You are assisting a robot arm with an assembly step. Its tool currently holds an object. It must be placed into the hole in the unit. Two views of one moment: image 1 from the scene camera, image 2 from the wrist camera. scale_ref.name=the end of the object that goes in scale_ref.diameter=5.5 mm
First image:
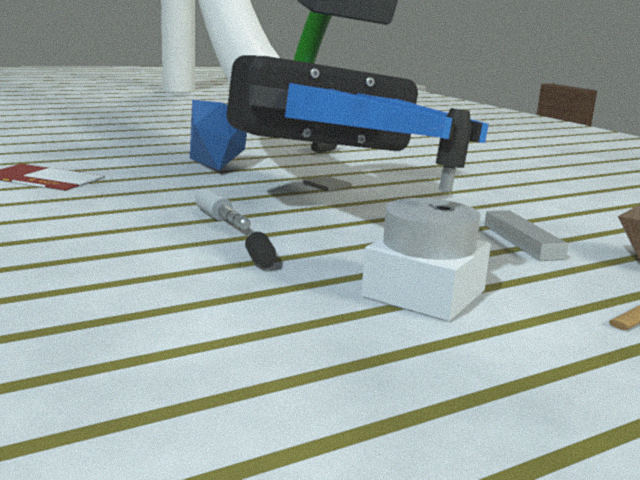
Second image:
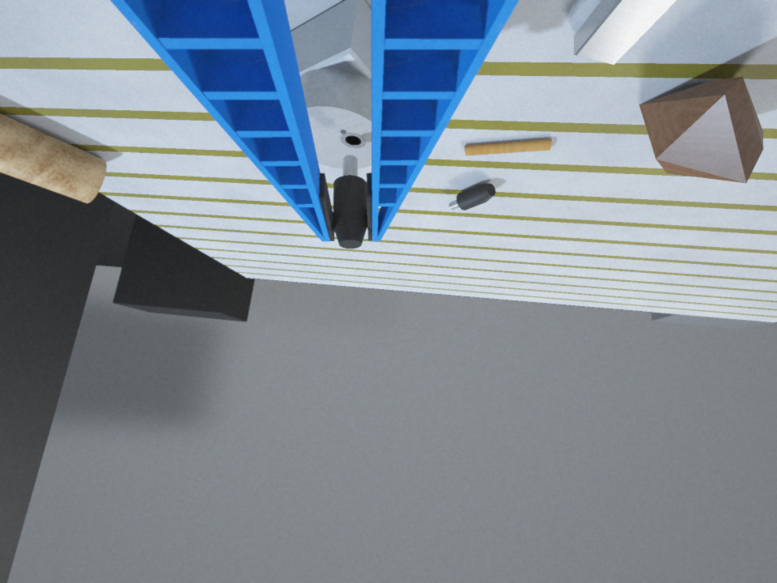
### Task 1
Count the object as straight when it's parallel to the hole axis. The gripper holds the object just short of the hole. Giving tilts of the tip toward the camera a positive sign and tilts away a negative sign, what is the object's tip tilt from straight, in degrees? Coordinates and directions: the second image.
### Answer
-5.2°
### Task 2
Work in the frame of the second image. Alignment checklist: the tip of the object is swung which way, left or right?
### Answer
left
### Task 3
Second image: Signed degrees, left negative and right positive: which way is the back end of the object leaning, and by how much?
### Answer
+7.0°
